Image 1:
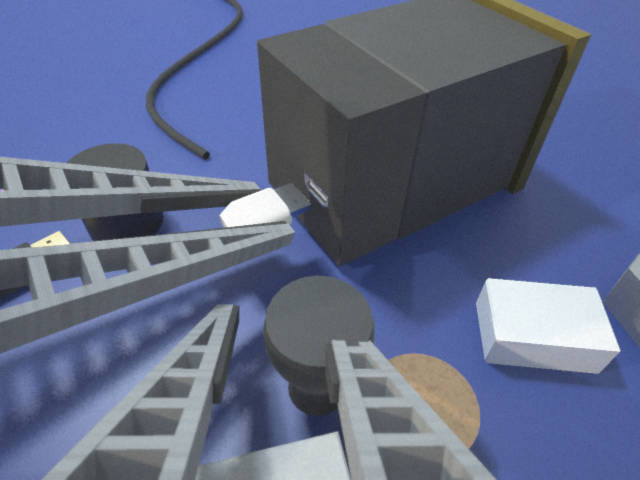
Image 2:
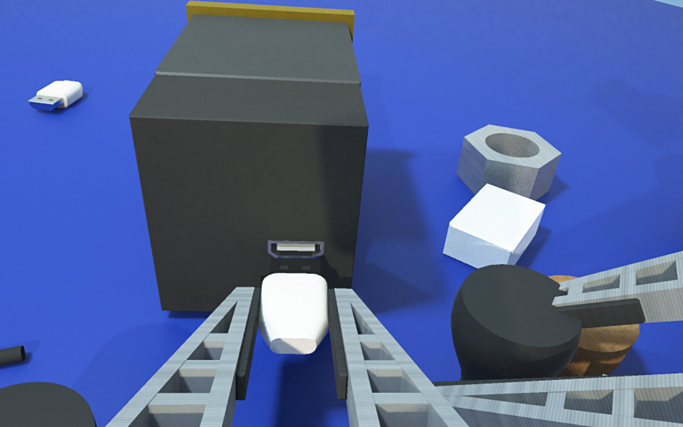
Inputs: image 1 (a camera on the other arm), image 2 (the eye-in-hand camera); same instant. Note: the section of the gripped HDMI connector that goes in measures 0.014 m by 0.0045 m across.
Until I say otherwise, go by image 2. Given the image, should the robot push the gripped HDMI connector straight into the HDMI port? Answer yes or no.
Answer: Yes. It's lined up and straight, so push it straight in.
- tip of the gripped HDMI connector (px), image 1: (301, 197)
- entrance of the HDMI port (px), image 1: (316, 191)
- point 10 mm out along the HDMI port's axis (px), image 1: (292, 201)
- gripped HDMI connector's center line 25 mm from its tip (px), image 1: (240, 222)
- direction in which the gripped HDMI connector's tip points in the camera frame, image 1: [0.85, -0.38, 0.37]
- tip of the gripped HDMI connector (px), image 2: (295, 263)
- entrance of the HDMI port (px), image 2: (295, 250)
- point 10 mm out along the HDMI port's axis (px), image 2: (295, 272)
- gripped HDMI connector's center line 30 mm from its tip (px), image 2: (293, 344)
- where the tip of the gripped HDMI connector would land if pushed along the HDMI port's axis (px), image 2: (295, 250)
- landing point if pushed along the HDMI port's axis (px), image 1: (315, 191)

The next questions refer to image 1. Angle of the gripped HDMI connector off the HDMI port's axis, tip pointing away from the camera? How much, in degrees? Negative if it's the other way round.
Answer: 0
